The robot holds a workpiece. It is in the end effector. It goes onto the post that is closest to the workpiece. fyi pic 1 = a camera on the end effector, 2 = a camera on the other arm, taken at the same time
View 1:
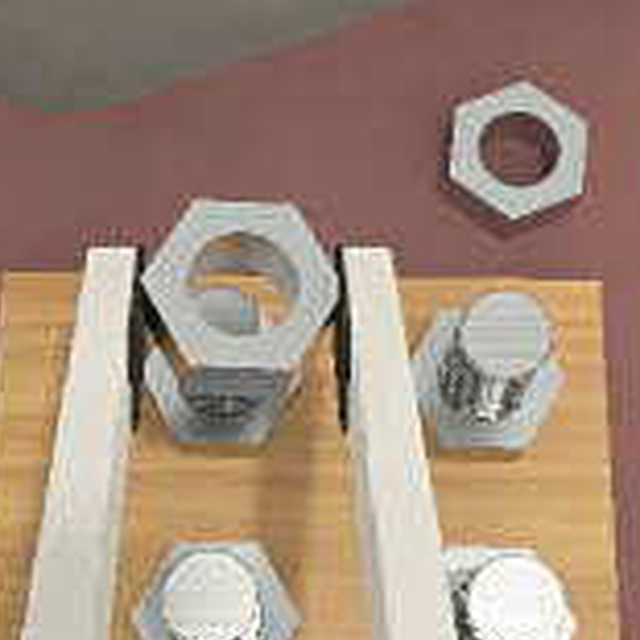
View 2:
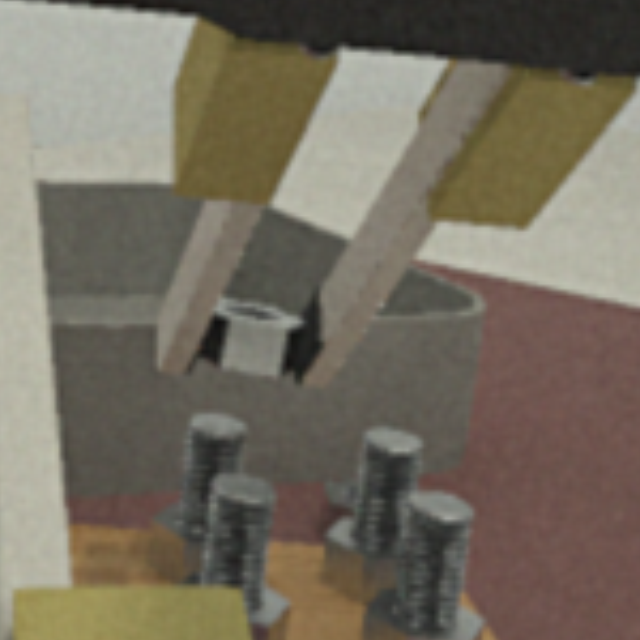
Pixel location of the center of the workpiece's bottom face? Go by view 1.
(235, 316)

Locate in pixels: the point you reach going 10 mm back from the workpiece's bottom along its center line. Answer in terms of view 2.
(250, 313)

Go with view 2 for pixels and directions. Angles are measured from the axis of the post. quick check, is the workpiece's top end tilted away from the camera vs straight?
yes

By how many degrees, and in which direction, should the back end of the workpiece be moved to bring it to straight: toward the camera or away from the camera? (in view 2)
4.9°, toward the camera

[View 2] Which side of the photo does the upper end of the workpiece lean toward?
The right.

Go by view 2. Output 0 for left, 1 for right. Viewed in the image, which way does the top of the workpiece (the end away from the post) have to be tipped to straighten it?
0

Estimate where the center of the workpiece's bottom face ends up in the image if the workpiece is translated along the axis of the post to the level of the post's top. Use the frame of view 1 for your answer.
(237, 350)

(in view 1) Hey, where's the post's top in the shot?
(216, 328)

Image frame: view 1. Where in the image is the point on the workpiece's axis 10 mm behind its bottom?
(242, 284)

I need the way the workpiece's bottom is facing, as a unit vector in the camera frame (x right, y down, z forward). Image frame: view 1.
[-0.08, 0.38, 0.92]

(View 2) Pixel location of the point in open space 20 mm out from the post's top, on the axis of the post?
(228, 328)

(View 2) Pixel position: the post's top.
(217, 423)

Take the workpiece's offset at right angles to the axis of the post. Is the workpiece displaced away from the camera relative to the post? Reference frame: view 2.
No

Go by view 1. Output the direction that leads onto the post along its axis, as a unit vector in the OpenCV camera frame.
[0.01, 0.31, 0.95]

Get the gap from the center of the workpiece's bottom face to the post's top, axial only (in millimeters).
14.2 mm

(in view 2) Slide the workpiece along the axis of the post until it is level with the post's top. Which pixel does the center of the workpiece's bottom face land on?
(233, 429)

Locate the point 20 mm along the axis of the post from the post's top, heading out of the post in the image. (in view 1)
(211, 277)

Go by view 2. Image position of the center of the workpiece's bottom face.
(240, 361)

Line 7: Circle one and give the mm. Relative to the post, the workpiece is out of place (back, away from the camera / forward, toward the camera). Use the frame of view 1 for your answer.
Forward, toward the camera, 3.0 mm

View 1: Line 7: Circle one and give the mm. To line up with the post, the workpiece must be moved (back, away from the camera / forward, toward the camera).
Back, away from the camera, 3.0 mm
